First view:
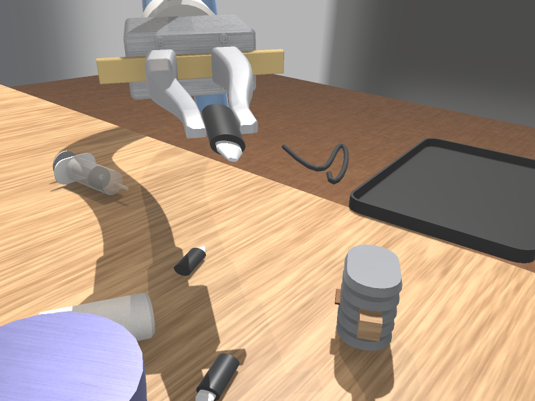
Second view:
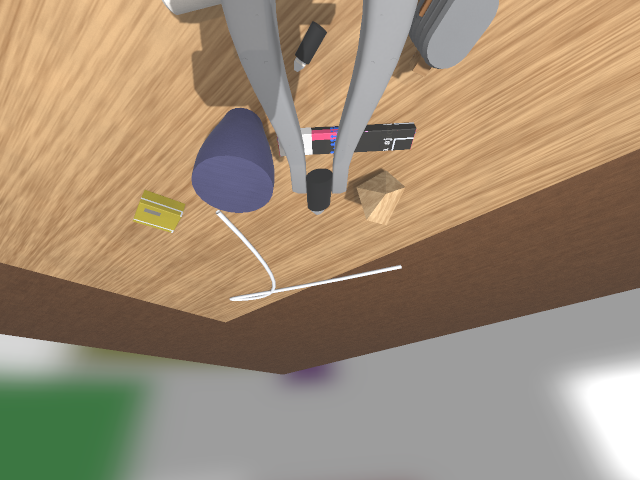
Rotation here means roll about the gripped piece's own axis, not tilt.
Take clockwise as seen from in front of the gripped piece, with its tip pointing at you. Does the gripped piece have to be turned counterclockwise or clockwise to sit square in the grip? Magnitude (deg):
counterclockwise, 16 deg
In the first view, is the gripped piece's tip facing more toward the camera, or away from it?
toward
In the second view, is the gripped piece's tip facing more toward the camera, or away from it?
away
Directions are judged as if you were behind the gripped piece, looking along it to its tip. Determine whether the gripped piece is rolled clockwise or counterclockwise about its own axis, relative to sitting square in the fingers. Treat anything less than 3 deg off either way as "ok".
counterclockwise
